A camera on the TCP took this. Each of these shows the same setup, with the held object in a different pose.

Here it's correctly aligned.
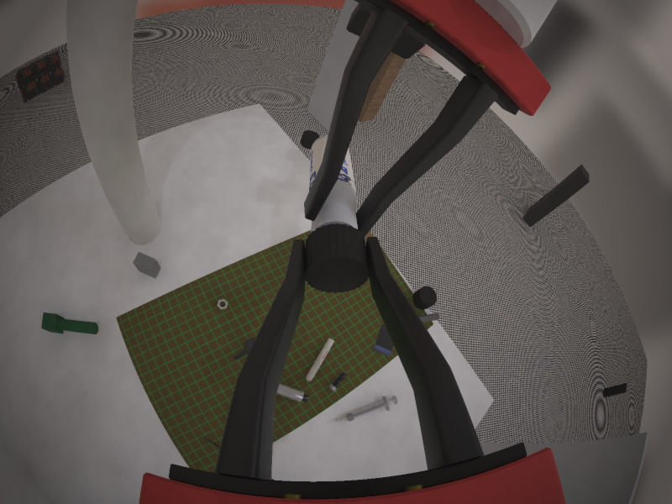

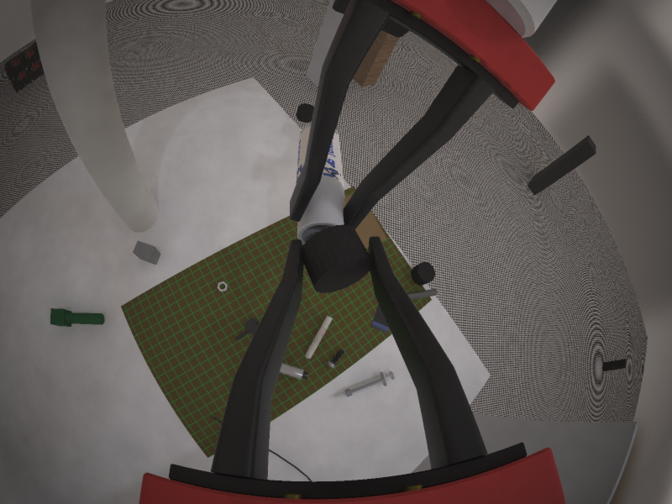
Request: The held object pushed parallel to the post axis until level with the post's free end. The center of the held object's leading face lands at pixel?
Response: (328, 235)
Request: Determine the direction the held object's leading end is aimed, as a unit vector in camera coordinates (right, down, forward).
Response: [-0.40, -0.80, 0.45]

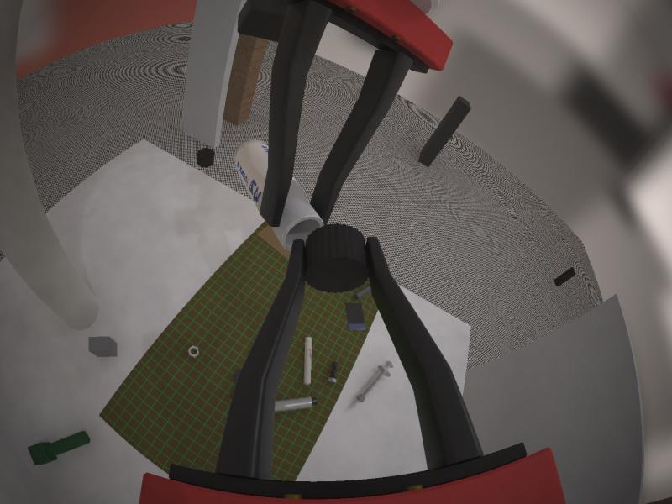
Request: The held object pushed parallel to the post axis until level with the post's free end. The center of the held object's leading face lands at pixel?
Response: (323, 228)
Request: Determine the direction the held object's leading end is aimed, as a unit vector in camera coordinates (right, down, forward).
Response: [-0.05, -0.78, 0.62]

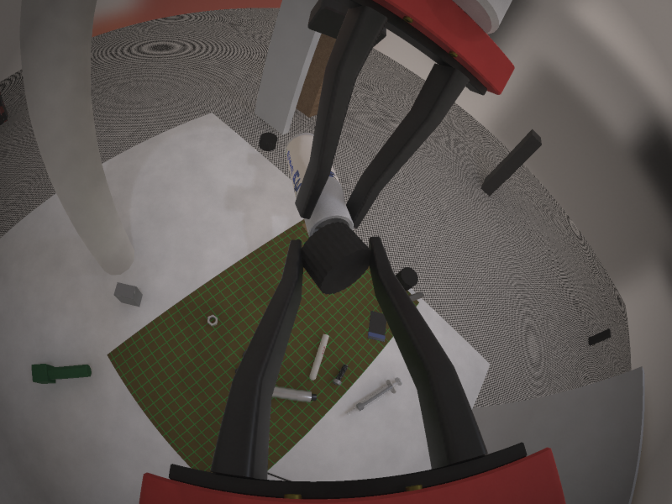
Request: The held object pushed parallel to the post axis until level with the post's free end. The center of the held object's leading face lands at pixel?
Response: (321, 233)
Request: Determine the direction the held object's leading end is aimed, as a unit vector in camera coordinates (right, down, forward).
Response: [-0.57, -0.67, 0.48]

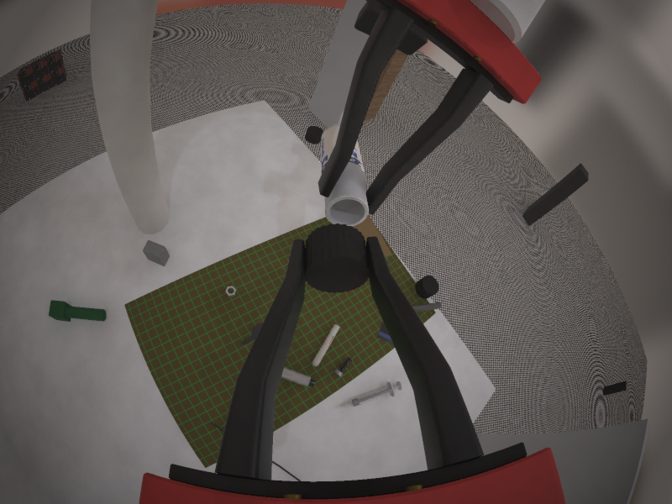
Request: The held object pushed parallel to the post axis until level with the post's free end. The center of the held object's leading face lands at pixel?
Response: (333, 213)
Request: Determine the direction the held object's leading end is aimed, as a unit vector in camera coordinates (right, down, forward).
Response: [-0.05, -0.78, 0.62]

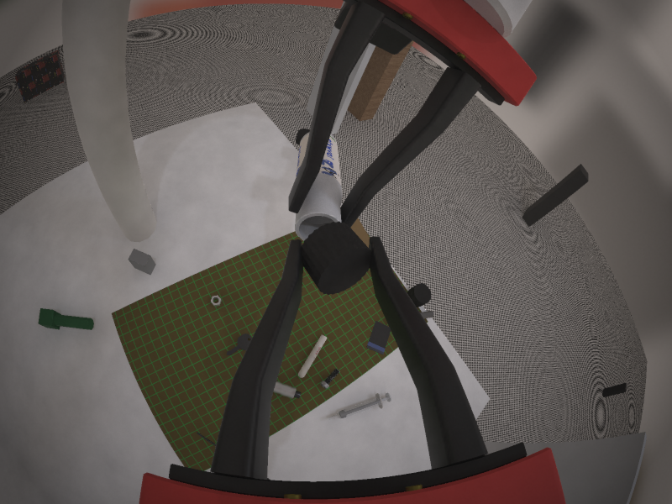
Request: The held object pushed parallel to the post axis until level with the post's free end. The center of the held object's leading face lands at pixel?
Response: (325, 232)
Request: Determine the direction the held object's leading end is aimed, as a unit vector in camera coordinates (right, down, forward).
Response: [-0.51, -0.65, 0.56]

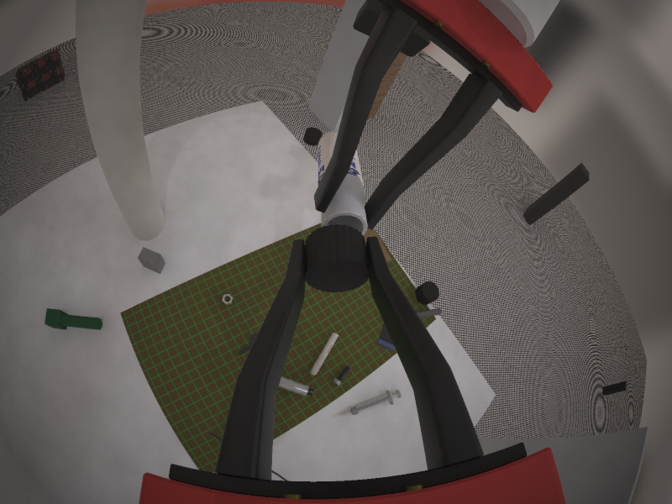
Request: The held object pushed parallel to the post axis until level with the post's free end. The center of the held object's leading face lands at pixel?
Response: (334, 229)
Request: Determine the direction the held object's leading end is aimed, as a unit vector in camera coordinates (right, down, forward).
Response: [-0.05, -0.81, 0.59]

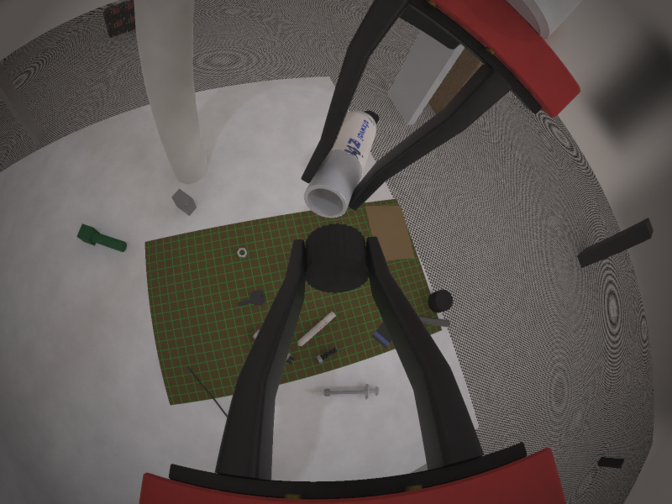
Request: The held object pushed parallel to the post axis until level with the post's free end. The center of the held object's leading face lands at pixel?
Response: (345, 215)
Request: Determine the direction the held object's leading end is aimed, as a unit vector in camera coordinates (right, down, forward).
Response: [-0.05, -0.78, 0.62]
